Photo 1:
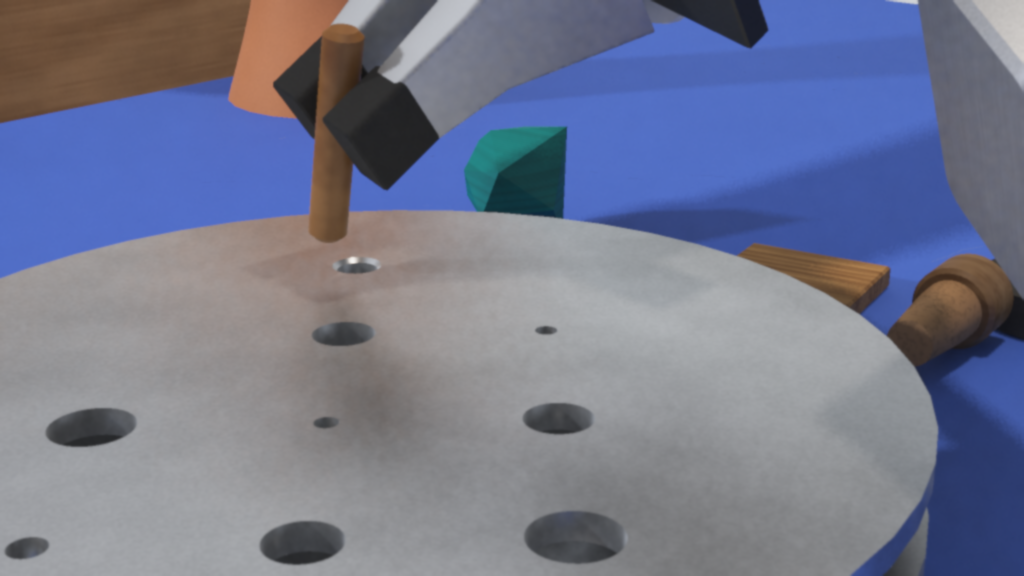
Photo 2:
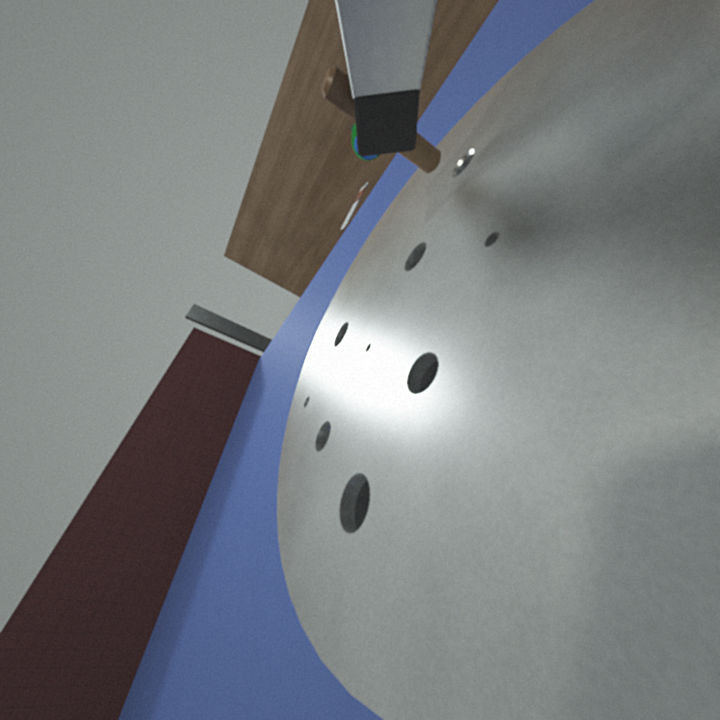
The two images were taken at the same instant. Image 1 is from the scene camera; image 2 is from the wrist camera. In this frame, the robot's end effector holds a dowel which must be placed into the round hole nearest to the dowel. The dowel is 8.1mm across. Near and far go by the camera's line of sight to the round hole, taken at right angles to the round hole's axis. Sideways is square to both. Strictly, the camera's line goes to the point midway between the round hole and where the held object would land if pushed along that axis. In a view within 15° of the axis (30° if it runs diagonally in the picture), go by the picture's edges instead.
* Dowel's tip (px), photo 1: (327, 236)
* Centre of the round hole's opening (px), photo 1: (357, 265)
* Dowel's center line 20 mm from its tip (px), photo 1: (334, 148)
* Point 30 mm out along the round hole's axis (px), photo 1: (350, 126)
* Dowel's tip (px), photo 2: (435, 164)
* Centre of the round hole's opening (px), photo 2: (463, 163)
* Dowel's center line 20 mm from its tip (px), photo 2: (393, 131)
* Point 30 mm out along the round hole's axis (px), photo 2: (399, 101)
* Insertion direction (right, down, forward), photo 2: [0.82, 0.41, 0.39]
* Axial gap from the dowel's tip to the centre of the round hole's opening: 8 mm
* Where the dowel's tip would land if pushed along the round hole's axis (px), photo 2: (449, 177)
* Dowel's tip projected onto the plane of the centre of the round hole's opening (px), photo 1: (329, 270)
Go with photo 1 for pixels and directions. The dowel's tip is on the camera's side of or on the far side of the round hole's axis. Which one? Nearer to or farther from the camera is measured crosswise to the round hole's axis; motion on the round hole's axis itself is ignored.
Camera's side
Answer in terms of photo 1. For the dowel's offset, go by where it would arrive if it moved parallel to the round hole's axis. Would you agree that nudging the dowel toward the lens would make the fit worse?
Yes
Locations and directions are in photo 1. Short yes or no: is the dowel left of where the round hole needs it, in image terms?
Yes
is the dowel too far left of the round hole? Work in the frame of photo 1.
yes
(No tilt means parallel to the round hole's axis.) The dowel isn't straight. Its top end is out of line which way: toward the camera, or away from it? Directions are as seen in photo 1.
toward
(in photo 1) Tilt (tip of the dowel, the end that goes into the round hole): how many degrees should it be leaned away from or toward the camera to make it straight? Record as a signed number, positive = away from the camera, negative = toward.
-11°
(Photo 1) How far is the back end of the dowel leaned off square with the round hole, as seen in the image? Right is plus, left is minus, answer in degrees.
7°
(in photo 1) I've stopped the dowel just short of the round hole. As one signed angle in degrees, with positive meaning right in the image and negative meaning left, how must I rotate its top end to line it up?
-7°
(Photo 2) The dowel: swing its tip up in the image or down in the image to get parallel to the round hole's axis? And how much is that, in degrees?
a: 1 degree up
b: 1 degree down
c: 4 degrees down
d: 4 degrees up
c
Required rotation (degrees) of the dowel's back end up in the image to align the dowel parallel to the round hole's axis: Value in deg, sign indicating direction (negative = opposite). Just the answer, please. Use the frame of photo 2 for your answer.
4
